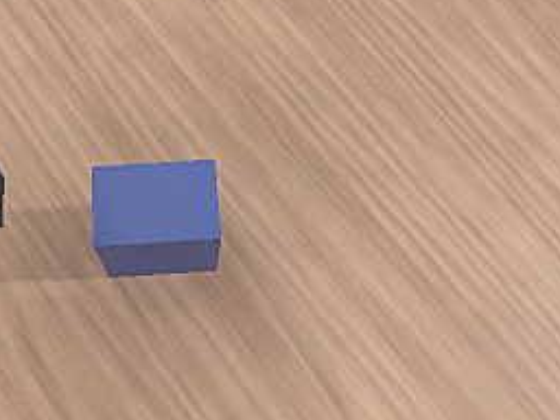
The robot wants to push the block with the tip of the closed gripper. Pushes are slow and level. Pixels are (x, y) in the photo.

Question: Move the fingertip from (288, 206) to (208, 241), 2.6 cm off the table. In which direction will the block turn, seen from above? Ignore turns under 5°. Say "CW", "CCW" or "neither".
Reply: CW
